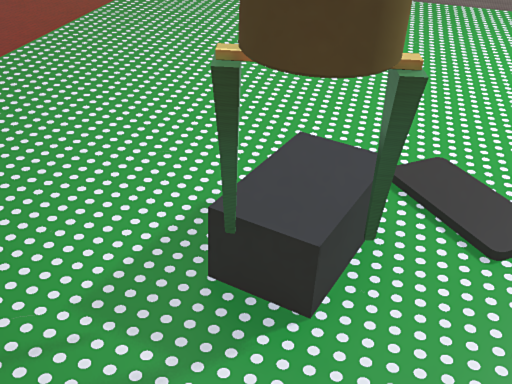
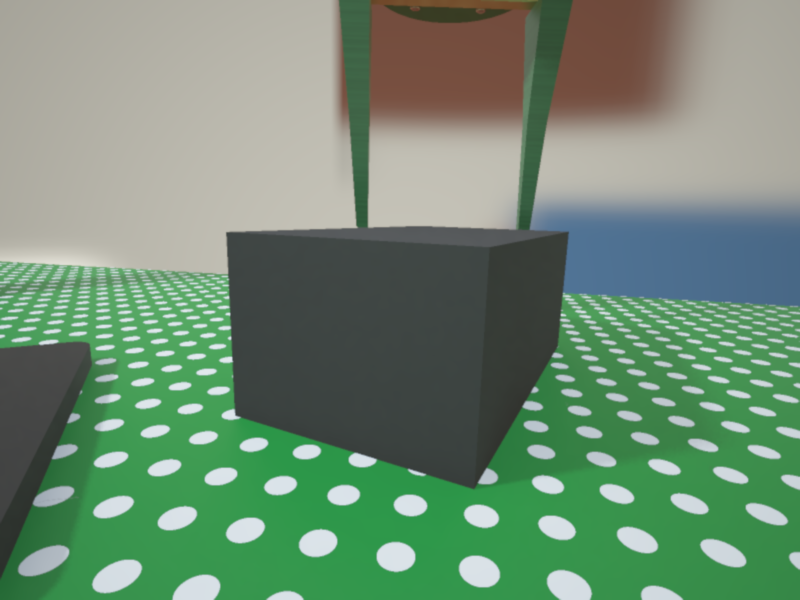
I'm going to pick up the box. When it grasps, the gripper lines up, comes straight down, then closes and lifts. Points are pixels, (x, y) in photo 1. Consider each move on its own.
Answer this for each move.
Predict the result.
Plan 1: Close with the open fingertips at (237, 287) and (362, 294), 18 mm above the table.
It slips out as the fingers close.
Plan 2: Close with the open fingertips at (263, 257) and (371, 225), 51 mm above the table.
It slips out as the fingers close.
